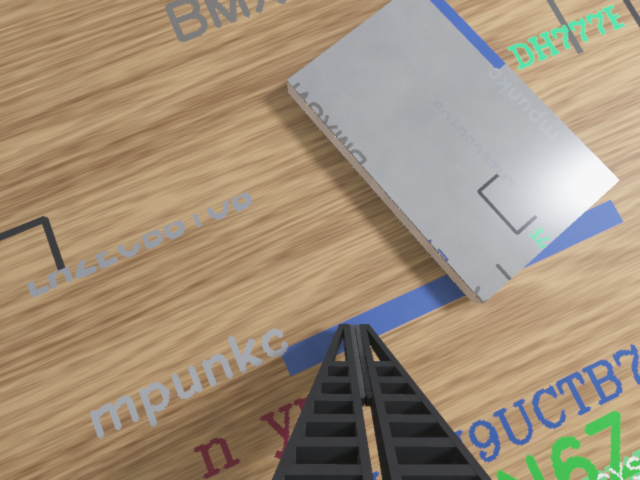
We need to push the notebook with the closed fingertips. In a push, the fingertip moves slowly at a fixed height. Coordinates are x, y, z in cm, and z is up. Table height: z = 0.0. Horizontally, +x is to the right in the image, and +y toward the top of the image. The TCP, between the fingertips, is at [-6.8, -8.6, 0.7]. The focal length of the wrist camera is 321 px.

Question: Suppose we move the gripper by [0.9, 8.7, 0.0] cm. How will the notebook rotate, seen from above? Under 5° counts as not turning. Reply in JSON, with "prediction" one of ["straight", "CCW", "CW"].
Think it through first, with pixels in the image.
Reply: The push goes from [353, 328] to [372, 129].
In the image, it goes mostly up.
The center of mass is at [446, 135].
The push's line passes left of the center of mass.
Pushing up, left of the center of mass, turns it clockwise.
Answer: {"prediction": "CW"}
